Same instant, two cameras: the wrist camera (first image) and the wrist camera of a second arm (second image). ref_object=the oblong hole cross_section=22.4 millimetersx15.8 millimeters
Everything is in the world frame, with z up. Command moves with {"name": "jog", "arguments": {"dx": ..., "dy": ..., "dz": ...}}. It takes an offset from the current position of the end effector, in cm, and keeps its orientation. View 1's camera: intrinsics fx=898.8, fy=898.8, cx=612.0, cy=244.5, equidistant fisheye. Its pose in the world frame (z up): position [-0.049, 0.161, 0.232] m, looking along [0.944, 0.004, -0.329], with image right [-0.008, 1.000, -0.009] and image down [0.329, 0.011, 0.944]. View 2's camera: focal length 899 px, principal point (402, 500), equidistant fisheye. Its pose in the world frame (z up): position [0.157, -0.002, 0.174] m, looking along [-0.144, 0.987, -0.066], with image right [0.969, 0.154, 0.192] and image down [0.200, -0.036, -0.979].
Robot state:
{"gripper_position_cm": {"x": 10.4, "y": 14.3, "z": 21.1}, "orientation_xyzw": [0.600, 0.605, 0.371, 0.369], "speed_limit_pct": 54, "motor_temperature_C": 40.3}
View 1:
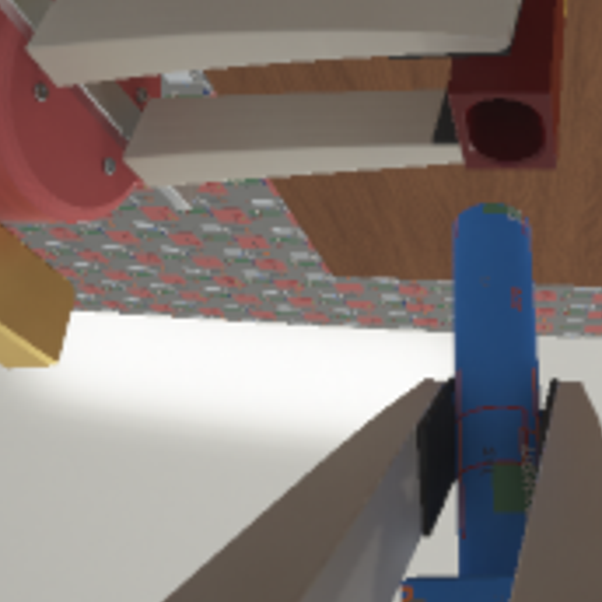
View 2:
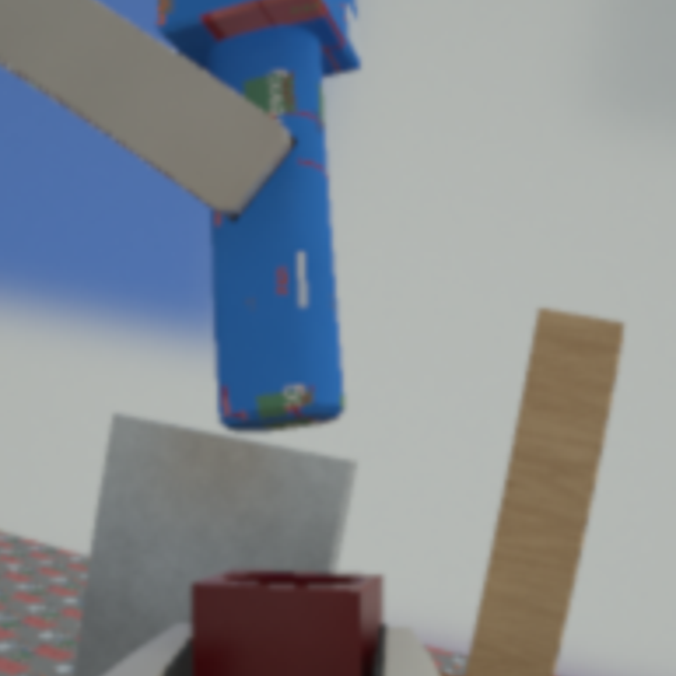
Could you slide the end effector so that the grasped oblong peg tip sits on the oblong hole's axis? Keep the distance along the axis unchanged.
{"name": "jog", "arguments": {"dx": 0.2, "dy": 0.1, "dz": 0.0}}
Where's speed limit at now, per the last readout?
54%
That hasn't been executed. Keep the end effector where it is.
{"name": "jog", "arguments": {"dx": 0.0, "dy": 0.0, "dz": 0.0}}
